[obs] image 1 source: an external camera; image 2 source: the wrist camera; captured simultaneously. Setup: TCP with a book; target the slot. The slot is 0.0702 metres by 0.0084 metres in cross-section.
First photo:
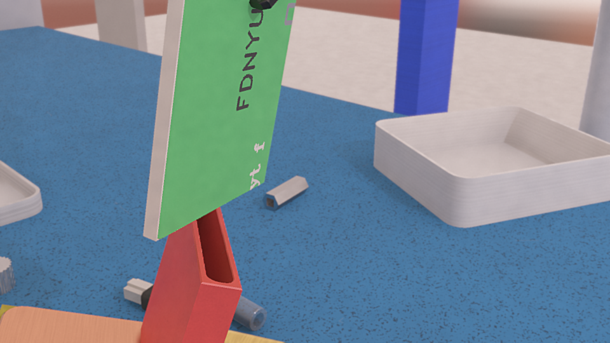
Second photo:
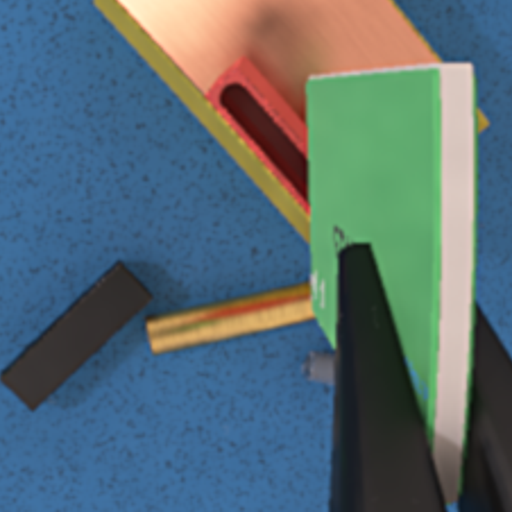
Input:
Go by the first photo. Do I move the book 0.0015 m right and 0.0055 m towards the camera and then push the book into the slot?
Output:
Not yet. Tilt the book's tail end 8° right and 2° away from the camera, pivoting on its tip. Roll it 39° counterclockwise, as seen from its tail end. Then make that move, and push it straight in.

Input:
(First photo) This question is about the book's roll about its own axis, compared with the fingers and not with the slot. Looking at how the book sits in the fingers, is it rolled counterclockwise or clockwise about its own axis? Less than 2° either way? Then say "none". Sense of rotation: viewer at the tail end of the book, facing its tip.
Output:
none
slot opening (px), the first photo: [209, 226]
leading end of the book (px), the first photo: [211, 205]
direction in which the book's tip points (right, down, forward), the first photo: [-0.18, 0.92, 0.34]
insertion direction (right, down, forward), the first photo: [-0.32, 0.90, 0.30]
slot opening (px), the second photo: [306, 180]
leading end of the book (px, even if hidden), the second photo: [321, 199]
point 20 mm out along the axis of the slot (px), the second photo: [310, 196]
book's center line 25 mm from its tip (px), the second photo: [339, 213]
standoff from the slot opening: 0.0057 m
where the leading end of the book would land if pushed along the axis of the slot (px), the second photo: [319, 194]
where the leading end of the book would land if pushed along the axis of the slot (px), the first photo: [207, 219]
